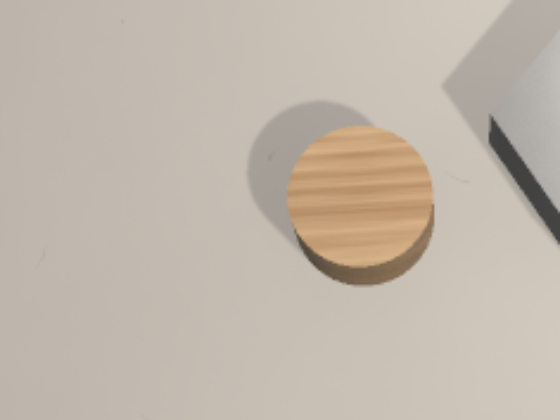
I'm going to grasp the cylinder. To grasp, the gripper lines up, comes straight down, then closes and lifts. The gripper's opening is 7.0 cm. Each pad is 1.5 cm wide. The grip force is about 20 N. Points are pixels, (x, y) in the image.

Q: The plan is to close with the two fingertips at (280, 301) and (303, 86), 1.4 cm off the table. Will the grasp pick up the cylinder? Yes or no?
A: No
